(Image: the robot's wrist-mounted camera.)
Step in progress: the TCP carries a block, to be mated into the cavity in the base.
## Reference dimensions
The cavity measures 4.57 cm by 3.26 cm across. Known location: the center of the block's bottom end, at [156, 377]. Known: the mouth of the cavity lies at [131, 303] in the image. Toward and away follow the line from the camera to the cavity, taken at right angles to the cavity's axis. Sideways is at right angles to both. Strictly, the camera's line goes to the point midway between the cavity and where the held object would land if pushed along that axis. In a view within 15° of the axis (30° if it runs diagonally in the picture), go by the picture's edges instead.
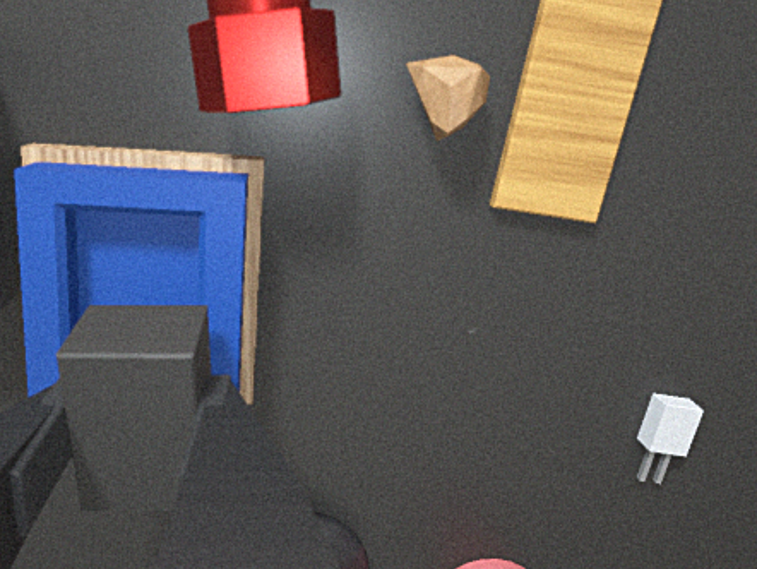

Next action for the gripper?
Tilt the block's rear end 2.4° left and 4.8° closer to the camera, pivoting on its leading end. Roll it 3.3° clockwise, as seen from its rear end. Move the block 14.1 mm left and 12.4 mm closer to the camera. Then guide it straight in.
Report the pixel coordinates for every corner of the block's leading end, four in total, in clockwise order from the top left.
[92, 305], [206, 306], [213, 442], [110, 442]
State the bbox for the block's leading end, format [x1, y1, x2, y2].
[92, 305, 213, 442]
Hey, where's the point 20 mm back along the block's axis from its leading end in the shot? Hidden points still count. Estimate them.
[135, 433]
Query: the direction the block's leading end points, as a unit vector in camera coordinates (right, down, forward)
[0.00, -0.33, 0.94]
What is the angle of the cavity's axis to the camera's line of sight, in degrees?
27.6°
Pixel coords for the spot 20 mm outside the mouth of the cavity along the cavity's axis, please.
[106, 340]
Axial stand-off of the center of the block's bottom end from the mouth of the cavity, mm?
4.7 mm
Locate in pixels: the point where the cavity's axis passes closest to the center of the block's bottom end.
[125, 311]
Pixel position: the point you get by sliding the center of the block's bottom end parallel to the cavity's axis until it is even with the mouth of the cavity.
[160, 367]
